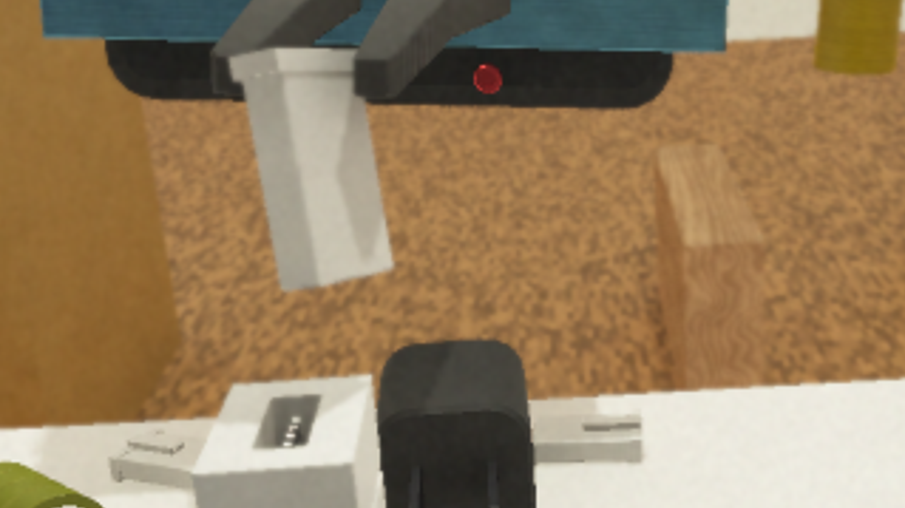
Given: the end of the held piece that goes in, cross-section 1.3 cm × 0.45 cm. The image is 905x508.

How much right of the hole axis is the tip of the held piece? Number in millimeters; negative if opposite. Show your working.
Tip at [339, 280], hole at [288, 420]
Gap along the axis ≈ 11.8 mm
Pushed straight in, it lands at [353, 398]
Its miss has a component of 67.6 px right
Scale that way ≈ 10.68 px/mm
Offset = 67.6 / 10.68 = 6.3 mm
=> +6.3
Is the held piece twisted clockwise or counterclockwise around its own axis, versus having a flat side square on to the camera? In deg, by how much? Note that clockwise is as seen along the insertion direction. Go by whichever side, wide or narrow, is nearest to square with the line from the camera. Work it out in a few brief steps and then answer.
Across its tip, its midline runs from [319, 283] to [359, 277]
Square to the camera, that would run from [315, 284] to [363, 276]
So it's rolled about 34° clockwise
=> Clockwise, 34°
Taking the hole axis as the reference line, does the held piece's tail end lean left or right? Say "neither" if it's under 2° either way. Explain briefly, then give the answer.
Tip at [339, 280]
20 mm back along its center line: [300, 64]
If it were straight, that would be at [314, 63]
The difference has a component of 12.2 px left
At about 11.22 px/mm, that's 12.2 / 11.22 = 1.1 mm
Its tail end leans asin(1.1 / 20) = 3° that way, so its tip points right
=> Left
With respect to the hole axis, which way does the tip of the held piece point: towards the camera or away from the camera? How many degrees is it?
Towards, 13°
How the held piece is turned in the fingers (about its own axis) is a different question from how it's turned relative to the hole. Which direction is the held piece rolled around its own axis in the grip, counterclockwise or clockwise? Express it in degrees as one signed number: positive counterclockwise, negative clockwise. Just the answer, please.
-28
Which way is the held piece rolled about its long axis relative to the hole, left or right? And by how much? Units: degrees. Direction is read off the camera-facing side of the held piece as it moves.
Left, 26°
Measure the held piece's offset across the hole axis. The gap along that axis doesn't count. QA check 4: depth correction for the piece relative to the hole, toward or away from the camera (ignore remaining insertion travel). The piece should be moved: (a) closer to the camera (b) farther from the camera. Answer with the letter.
a
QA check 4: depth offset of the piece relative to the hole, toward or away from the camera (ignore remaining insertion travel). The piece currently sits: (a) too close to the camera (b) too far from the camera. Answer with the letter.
b
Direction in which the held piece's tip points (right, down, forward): [0.15, 0.98, 0.15]
